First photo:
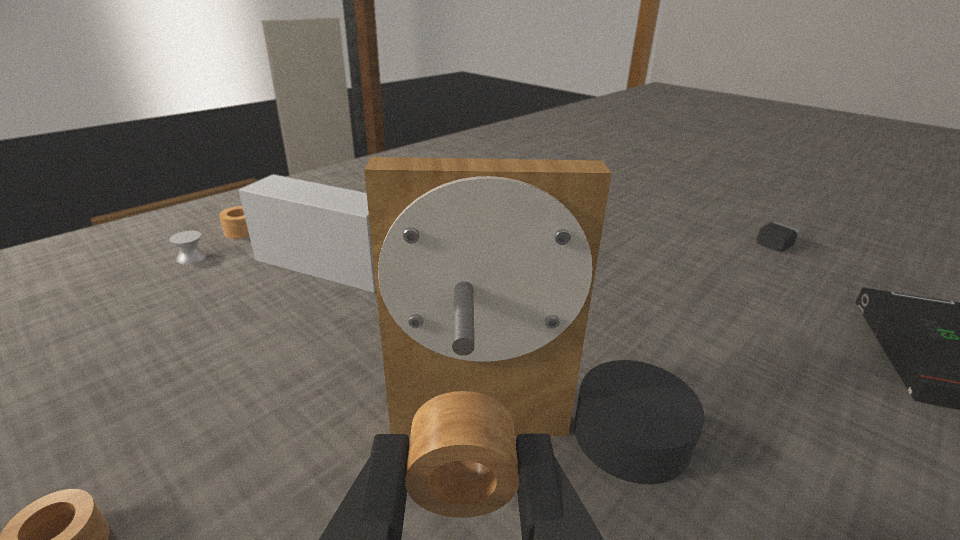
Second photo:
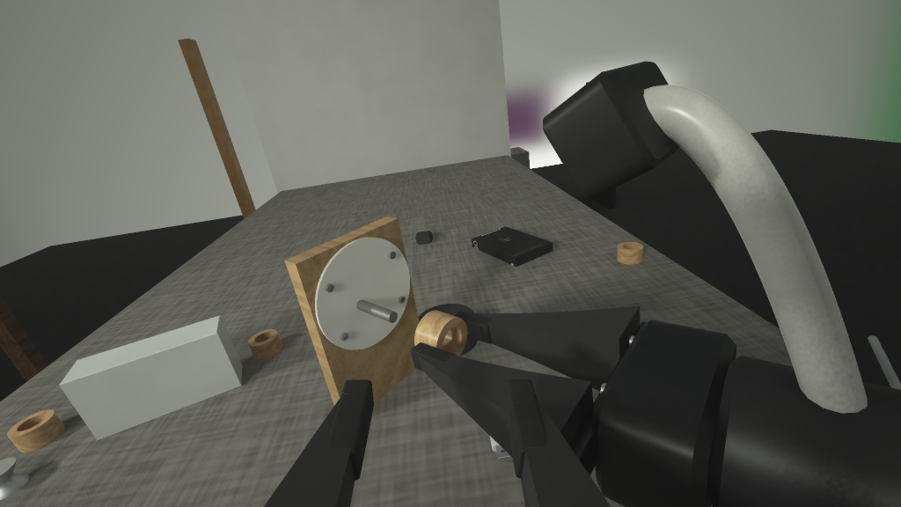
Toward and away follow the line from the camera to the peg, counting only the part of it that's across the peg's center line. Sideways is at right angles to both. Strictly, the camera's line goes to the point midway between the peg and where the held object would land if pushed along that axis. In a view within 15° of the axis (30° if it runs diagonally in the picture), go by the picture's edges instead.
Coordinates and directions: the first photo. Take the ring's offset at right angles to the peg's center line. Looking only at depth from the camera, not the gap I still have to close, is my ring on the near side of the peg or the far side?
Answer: It's on the far side.
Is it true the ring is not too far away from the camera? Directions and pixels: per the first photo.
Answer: No
